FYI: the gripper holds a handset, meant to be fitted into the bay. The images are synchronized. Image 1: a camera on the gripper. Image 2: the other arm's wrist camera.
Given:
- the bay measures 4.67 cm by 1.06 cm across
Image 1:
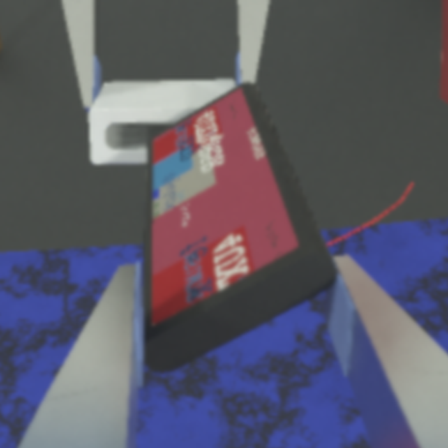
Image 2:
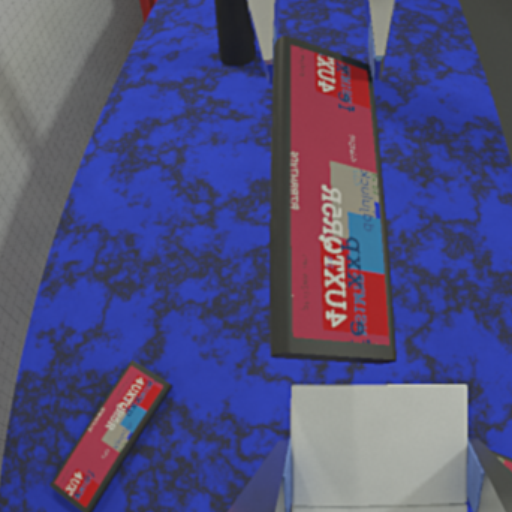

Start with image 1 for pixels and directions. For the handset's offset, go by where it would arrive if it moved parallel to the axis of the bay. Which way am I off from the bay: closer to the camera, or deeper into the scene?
Closer to the camera.
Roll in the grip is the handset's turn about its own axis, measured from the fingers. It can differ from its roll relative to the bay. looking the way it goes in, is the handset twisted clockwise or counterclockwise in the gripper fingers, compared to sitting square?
counterclockwise
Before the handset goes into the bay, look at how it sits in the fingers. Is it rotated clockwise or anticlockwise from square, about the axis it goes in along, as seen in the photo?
It's rotated anticlockwise from square.
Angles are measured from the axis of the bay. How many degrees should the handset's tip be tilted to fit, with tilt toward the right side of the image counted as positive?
3°
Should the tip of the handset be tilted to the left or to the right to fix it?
The tip should be tilted to the right.
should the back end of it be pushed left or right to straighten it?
left
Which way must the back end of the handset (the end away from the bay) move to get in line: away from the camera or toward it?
Toward it
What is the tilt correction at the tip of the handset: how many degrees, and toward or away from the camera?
3° away from the camera
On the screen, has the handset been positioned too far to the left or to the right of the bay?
It has been positioned too far to the right.
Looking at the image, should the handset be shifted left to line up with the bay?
Yes
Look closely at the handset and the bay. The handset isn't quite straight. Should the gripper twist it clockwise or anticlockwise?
clockwise
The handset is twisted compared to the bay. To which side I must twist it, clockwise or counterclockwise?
Clockwise
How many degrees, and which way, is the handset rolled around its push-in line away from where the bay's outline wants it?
30° counterclockwise.
